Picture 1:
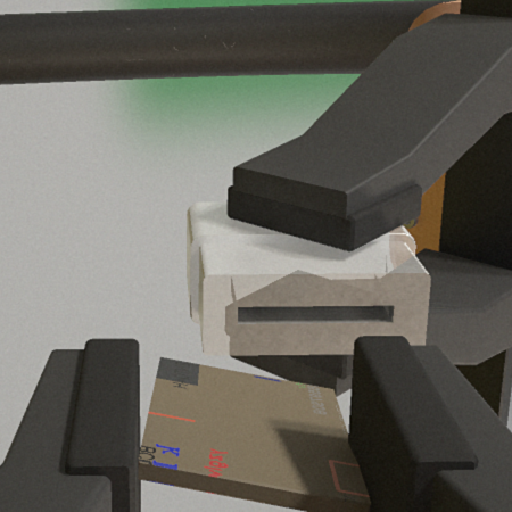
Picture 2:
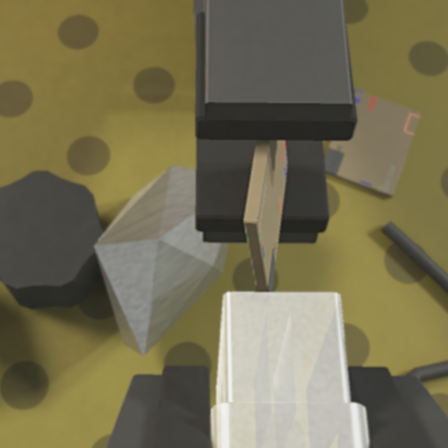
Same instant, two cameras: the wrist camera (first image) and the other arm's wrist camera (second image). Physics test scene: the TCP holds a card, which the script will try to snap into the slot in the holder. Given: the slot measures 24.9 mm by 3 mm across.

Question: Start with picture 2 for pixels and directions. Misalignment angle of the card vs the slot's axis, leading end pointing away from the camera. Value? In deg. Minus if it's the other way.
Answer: -5
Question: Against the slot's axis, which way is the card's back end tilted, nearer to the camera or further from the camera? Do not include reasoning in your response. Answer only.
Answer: further
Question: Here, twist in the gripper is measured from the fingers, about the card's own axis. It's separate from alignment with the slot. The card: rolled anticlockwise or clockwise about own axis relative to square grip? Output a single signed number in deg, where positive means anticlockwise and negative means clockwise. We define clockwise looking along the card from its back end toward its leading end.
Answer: -10
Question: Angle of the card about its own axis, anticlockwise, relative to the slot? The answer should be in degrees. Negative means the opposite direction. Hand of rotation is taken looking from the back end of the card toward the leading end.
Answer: -10
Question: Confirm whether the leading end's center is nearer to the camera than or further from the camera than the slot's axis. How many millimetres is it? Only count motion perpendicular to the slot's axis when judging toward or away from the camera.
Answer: 13.1 mm further
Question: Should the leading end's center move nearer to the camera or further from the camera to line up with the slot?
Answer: nearer
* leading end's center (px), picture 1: (245, 379)
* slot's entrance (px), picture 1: (315, 314)
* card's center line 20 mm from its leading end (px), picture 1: (249, 441)
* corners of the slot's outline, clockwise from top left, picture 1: (237, 307), (394, 305), (392, 322), (237, 324)
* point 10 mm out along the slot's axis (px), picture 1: (327, 344)
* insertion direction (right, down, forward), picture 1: [-0.03, -0.28, 0.96]
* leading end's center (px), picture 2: (258, 265)
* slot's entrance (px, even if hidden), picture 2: (270, 349)
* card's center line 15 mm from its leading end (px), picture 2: (267, 194)
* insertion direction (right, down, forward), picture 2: [0.00, 0.86, -0.51]
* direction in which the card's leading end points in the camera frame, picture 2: [-0.16, 0.81, -0.57]
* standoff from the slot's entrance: 20.0 mm
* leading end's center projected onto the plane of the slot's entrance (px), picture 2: (262, 381)
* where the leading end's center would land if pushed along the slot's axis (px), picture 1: (233, 316)
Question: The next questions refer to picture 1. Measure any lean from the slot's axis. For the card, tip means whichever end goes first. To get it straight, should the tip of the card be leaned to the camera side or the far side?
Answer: Lean it 10° to the camera side.
